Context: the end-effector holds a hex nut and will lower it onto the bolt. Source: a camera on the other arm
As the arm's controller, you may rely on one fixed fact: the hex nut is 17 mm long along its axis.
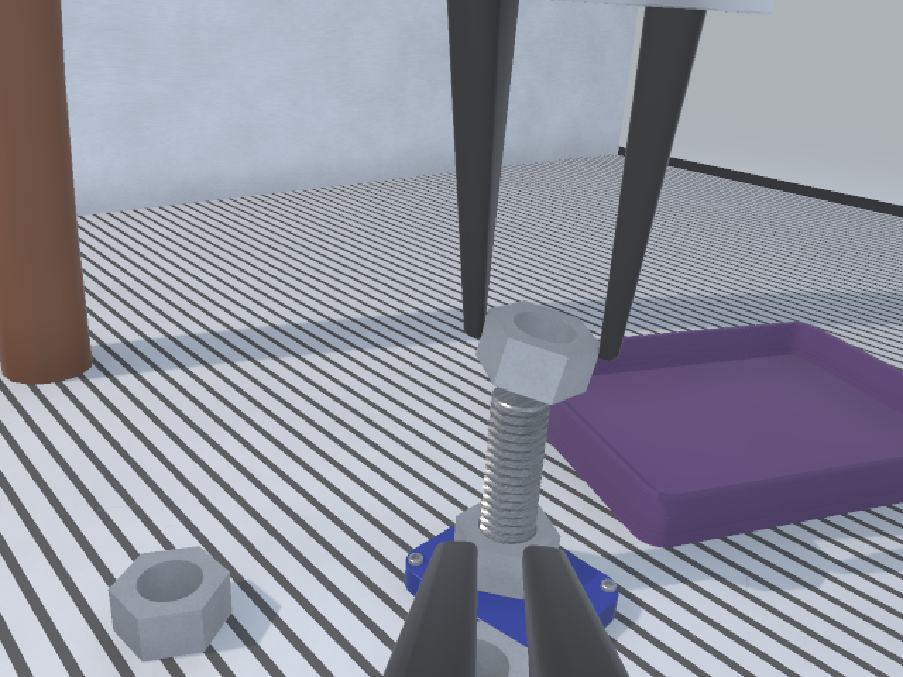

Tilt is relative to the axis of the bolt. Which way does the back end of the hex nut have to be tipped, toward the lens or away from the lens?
Away from the lens
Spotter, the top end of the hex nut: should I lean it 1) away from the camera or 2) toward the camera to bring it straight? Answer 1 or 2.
1
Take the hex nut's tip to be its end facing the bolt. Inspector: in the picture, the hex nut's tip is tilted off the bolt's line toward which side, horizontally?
Left
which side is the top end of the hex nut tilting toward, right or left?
right
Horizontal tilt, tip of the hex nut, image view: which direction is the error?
Left
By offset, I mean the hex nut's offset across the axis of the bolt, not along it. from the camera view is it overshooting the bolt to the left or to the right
to the right
